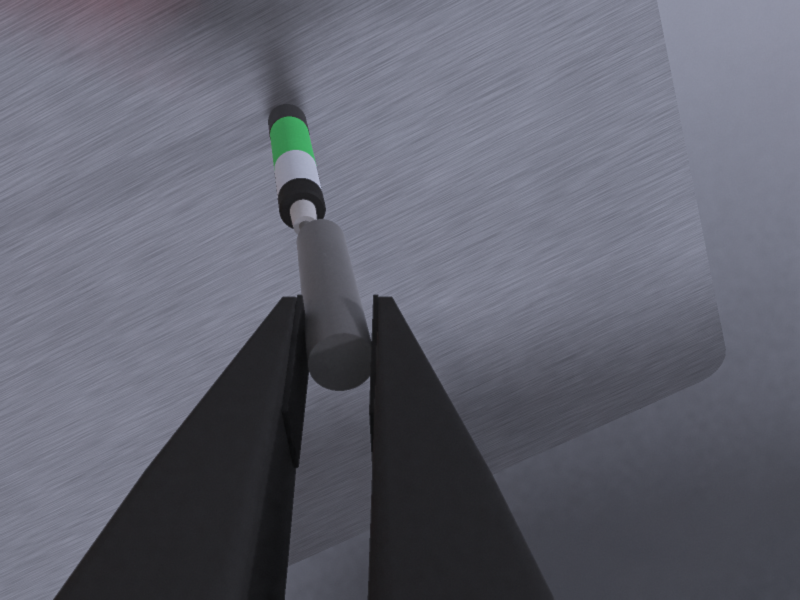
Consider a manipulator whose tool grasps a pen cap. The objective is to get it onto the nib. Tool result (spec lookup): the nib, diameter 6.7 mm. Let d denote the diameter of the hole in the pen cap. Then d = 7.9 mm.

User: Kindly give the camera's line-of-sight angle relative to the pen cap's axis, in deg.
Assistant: 22.2
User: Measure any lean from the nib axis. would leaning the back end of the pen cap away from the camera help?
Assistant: yes
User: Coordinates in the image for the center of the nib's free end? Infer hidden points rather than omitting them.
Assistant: (307, 237)
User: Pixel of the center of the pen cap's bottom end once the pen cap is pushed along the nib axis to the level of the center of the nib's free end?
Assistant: (319, 235)
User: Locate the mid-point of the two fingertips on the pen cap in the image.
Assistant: (340, 325)
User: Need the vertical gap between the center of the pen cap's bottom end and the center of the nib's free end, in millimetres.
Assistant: 2.9
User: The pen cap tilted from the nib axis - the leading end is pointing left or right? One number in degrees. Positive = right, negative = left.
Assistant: 0.8
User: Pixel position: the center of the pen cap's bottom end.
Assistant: (321, 241)
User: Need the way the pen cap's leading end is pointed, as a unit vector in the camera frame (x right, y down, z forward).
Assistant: [-0.16, -0.45, 0.88]
